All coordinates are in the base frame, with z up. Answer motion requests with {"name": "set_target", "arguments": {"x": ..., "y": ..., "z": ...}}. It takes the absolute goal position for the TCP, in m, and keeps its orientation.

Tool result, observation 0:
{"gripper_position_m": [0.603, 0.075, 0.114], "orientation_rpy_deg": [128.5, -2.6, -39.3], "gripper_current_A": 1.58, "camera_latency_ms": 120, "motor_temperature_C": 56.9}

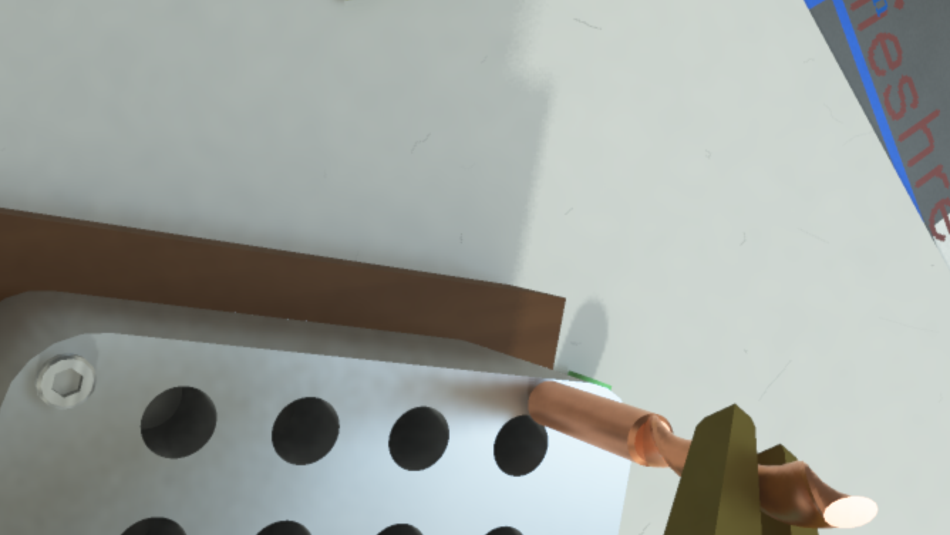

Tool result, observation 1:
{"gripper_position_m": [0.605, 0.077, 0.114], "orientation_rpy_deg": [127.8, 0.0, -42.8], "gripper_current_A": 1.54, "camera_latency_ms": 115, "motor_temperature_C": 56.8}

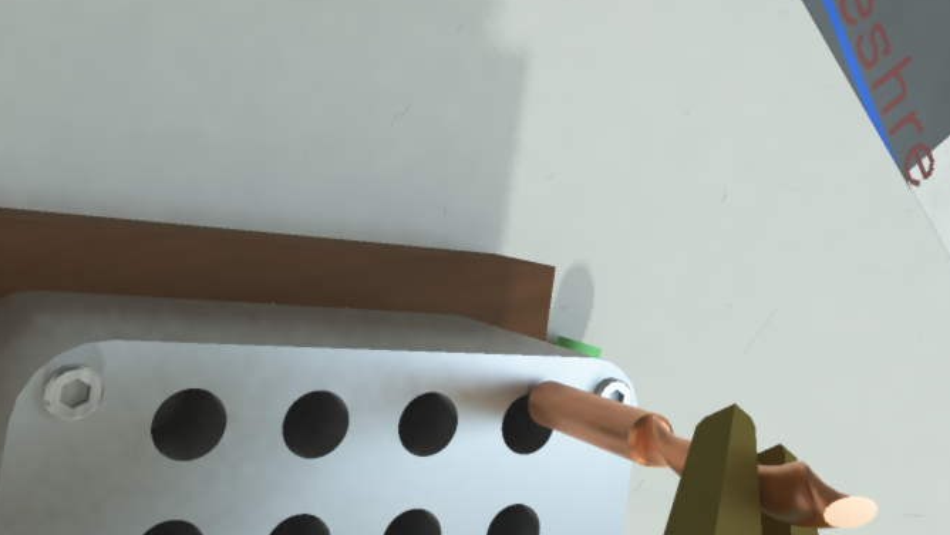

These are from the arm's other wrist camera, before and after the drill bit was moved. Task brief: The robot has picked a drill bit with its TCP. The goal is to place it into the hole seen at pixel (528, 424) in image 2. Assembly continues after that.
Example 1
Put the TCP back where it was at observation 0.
{"name": "set_target", "arguments": {"x": 0.603, "y": 0.075, "z": 0.114}}

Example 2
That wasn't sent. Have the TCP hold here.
{"name": "set_target", "arguments": {"x": 0.605, "y": 0.077, "z": 0.114}}
